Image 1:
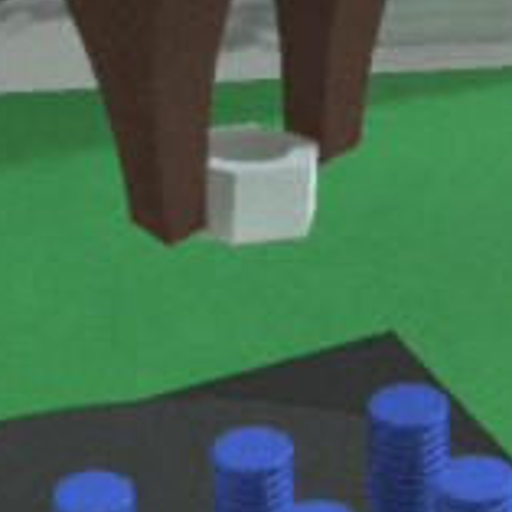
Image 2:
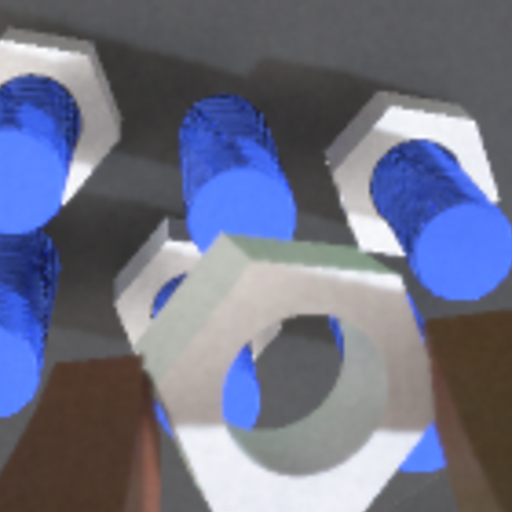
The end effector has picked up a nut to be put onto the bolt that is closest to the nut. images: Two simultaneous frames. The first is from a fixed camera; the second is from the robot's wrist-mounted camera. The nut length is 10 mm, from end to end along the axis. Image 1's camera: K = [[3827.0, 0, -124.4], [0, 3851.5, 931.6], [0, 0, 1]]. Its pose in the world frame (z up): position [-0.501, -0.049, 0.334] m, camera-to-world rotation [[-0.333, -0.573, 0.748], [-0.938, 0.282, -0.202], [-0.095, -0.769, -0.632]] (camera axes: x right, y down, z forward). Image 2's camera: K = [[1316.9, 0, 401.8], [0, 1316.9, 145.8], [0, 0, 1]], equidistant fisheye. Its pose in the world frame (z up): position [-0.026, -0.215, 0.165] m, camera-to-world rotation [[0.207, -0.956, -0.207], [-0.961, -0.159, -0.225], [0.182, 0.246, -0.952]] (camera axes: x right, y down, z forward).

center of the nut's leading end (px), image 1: [240, 219]
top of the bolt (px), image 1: [251, 447]
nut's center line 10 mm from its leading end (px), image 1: [244, 149]
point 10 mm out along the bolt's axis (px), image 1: [249, 387]
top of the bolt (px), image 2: [241, 219]
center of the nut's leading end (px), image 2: [269, 356]
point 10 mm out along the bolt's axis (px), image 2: [248, 249]
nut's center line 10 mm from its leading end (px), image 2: [305, 396]
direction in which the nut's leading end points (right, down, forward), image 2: [-0.35, -0.14, 0.92]
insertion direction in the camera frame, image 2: [-0.18, -0.25, 0.95]
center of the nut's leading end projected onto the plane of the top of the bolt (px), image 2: [239, 218]
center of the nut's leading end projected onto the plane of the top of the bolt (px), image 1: [249, 447]

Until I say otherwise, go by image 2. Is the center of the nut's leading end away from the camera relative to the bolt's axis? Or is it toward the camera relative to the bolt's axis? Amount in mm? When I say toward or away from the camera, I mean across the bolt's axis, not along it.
0 mm

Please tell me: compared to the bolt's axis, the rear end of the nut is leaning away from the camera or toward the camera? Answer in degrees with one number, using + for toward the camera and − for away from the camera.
4

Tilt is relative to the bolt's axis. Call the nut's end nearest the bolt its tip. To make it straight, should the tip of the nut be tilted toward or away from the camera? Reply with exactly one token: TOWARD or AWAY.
TOWARD

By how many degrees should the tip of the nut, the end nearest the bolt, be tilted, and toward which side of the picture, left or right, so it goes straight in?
11° to the right
